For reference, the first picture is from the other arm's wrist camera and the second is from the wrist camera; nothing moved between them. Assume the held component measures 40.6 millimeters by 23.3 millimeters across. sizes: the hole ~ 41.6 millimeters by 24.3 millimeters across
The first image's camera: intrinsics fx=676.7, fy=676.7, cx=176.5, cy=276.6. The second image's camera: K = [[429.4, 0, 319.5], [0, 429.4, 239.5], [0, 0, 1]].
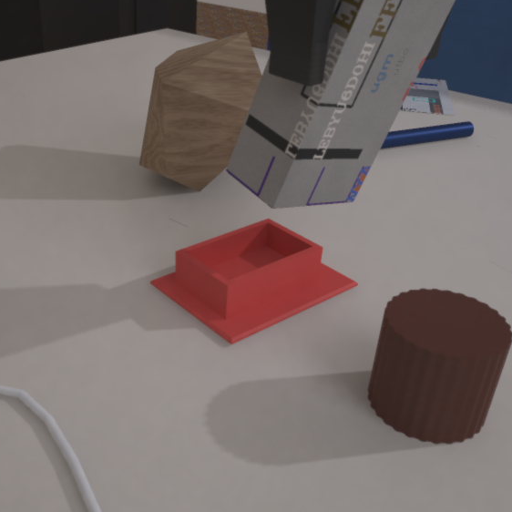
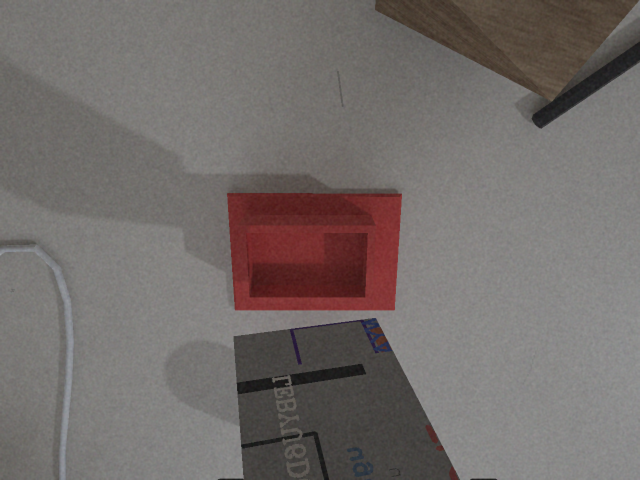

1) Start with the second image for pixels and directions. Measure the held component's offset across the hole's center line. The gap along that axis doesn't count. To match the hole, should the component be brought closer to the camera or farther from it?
Closer

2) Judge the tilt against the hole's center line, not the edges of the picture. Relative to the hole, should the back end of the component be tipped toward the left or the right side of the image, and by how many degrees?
Toward the left side, 13 degrees

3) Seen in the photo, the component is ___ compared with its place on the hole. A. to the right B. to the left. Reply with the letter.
A

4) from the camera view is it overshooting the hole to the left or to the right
to the right

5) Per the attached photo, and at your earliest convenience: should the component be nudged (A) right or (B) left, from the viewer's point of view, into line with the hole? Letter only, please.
B

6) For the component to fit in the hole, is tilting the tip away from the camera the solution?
Yes

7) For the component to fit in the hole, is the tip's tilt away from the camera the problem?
No
